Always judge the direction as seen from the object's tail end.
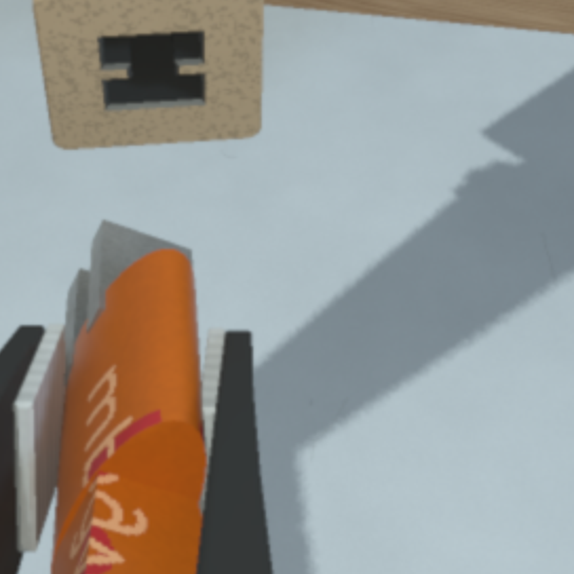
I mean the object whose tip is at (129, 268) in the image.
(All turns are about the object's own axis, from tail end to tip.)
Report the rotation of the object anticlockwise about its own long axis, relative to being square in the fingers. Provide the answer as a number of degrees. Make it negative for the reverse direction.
-24
